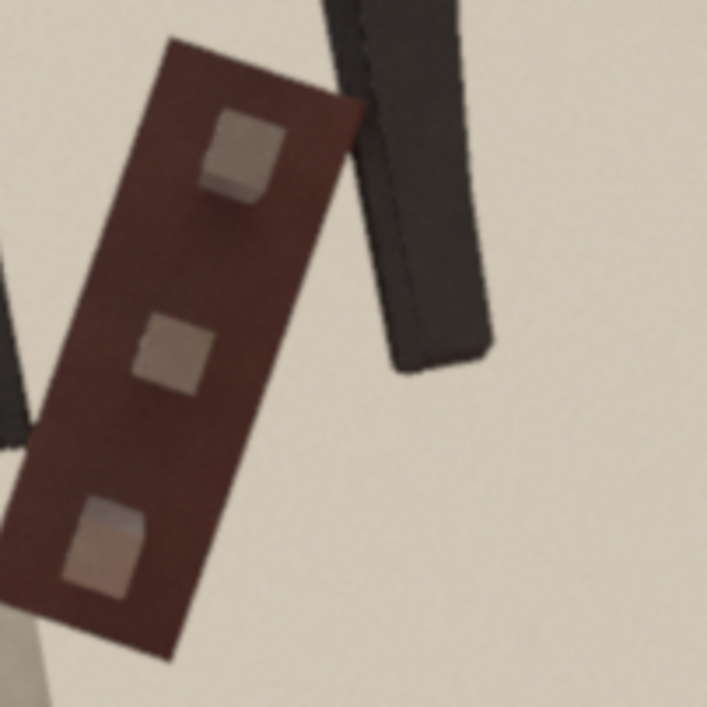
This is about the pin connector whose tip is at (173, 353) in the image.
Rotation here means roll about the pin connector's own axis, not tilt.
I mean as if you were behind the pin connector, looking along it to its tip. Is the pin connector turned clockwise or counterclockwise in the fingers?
Counterclockwise
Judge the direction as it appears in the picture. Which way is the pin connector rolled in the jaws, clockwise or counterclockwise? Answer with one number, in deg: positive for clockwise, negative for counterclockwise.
30.0
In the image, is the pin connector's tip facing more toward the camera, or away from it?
Toward
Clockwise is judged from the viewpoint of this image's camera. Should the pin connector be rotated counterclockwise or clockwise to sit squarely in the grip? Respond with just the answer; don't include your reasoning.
Counterclockwise
